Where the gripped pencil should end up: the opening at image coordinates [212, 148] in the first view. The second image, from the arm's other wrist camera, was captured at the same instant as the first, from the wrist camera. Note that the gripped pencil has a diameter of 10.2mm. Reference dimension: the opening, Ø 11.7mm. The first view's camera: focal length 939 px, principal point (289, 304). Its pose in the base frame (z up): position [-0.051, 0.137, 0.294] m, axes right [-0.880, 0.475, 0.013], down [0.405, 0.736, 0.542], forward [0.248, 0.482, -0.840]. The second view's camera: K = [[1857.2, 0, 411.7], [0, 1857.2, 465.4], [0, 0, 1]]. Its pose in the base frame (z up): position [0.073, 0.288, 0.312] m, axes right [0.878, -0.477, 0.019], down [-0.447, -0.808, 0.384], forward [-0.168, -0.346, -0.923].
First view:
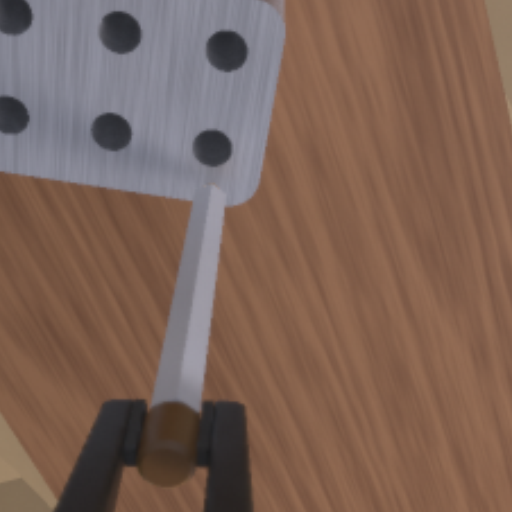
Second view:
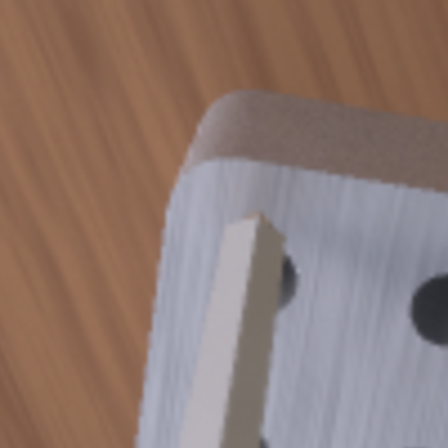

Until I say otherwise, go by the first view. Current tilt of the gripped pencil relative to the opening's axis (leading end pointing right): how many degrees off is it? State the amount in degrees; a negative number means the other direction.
0.7
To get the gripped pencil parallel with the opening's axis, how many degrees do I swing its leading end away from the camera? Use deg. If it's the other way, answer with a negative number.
-5.1
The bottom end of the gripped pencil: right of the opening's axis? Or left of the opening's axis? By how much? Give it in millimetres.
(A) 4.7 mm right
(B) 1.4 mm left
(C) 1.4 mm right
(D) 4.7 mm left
C
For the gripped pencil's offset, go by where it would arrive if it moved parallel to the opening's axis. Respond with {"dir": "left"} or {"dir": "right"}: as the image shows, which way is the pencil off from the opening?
{"dir": "right"}
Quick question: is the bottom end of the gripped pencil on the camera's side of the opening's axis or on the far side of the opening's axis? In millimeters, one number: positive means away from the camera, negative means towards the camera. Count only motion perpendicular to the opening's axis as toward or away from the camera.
10.5
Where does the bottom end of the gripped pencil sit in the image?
(212, 183)
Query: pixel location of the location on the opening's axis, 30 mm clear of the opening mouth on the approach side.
(206, 193)
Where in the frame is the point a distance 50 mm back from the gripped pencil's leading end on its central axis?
(200, 253)
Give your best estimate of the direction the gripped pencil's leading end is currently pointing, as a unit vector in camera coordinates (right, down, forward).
[-0.02, -0.46, 0.89]
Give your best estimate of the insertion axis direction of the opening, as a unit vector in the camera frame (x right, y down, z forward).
[-0.01, -0.54, 0.84]
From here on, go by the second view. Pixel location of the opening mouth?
(259, 279)
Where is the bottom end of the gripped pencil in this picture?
(258, 215)
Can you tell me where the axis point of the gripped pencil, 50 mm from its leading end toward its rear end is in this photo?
(236, 352)
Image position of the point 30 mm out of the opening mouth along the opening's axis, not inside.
(246, 343)
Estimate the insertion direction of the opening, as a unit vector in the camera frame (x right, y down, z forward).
[-0.02, -0.38, 0.92]
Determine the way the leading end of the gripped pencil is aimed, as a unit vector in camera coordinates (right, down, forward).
[-0.02, -0.46, 0.89]
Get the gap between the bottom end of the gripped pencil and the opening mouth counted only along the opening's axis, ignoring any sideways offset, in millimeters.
1.6 mm
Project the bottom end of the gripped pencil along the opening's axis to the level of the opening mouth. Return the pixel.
(259, 212)
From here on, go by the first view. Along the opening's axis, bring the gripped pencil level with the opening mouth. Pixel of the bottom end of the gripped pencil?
(212, 181)
